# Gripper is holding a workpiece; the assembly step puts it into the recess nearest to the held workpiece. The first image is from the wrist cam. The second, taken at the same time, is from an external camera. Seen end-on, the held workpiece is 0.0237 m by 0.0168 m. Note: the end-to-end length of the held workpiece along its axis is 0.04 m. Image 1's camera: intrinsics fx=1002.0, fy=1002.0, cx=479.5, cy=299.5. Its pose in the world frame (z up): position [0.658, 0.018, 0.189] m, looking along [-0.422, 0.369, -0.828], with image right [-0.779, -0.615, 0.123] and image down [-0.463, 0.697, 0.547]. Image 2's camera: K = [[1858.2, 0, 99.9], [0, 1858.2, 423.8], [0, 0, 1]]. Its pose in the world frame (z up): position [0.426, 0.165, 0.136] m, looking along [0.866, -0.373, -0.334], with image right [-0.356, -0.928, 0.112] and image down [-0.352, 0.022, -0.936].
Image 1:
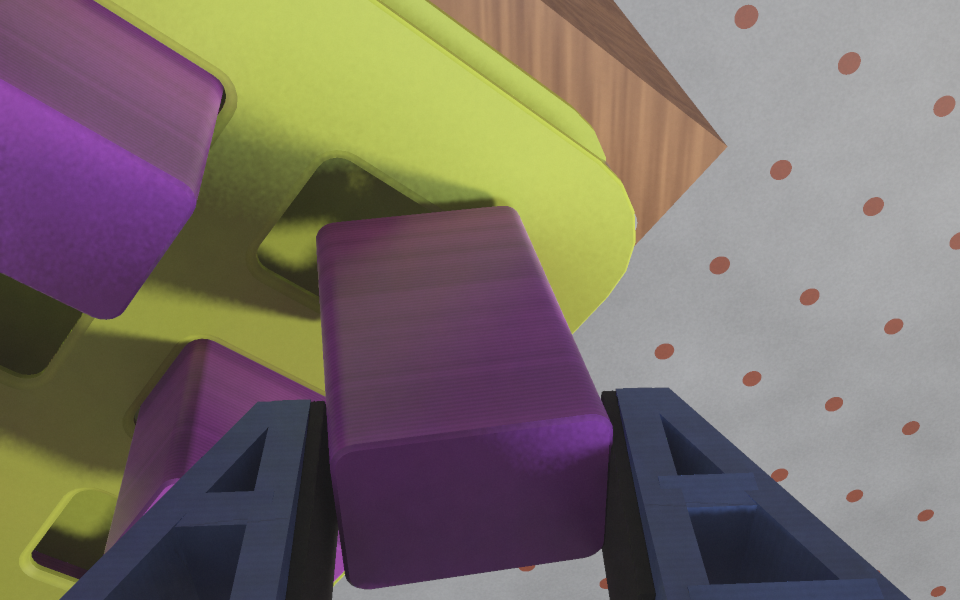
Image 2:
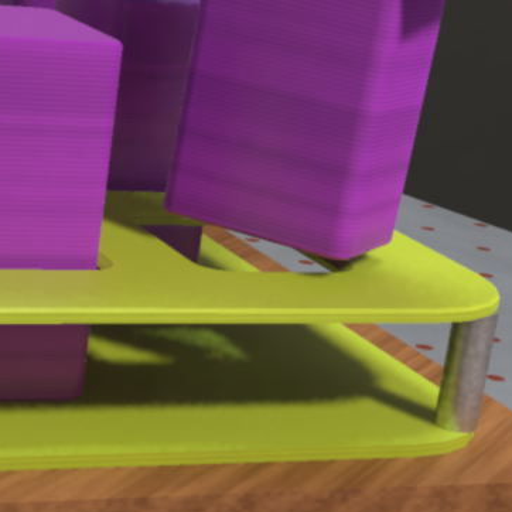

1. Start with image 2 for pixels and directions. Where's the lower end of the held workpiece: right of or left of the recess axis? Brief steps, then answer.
Tip at [277, 226], recess at [236, 240]
Gap along the axis ≈ 2.9 mm
Pushed straight in, it lands at [273, 250]
Its miss has a component of 38.5 px right
Scale that way ≈ 8.48 px/mm
Offset = 38.5 / 8.48 = 4.5 mm
Answer: right
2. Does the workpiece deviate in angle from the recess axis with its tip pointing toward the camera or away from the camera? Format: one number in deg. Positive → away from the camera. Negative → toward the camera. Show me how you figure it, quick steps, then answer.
If it were straight, the workpiece would be seen about 77° from end-on
It's seen about 78° from end-on
Its tail end leans 78 - 77 = 1° away from the camera, so its tip points toward the camera
Answer: -1
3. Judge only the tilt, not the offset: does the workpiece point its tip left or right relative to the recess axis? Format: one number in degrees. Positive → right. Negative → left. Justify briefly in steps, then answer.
Tip at [277, 226]
20 mm back along its center line: [311, 56]
If it were straight, that would be at [302, 55]
The difference has a component of 9.0 px right
At about 8.86 px/mm, that's 9.0 / 8.86 = 1.0 mm
Its tail end leans asin(1.0 / 20) = 3° that way, so its tip points left
Answer: -3
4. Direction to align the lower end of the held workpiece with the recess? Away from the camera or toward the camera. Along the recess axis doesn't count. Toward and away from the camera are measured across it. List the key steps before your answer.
Image 2: tip at [277, 226], recess at [236, 240]
Image 1: tip at [422, 275], recess at [376, 261]
Let g be the gap along the axis, d the offset away from image 2's camera, and s the offset to the right in image 2
s ≈ 4.5 mm
In image 2 it looks 2.2 mm out along the axis: 0.97 g + 0.23 d = 2.2
In image 1 it looks 2.1 mm out along the axis: 0.52 g - 0.78 d - 0.35 s = 2.1
Solving: g = 2.9 mm, d = -2.8 mm
Answer: away
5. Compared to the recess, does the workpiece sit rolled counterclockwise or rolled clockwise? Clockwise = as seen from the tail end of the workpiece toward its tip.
counterclockwise
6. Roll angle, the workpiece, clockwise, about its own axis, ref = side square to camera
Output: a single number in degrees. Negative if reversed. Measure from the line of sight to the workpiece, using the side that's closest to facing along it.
22
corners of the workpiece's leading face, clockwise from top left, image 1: [313, 222], [519, 202], [520, 323], [329, 345]
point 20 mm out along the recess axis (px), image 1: [383, 360]
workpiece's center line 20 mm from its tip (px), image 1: [445, 373]
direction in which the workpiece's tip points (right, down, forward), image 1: [-0.17, -0.52, 0.84]
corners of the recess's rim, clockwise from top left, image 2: [128, 212], [258, 215], [350, 269], [210, 268]
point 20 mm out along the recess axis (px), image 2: [259, 72]
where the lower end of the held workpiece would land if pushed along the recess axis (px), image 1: [420, 262]
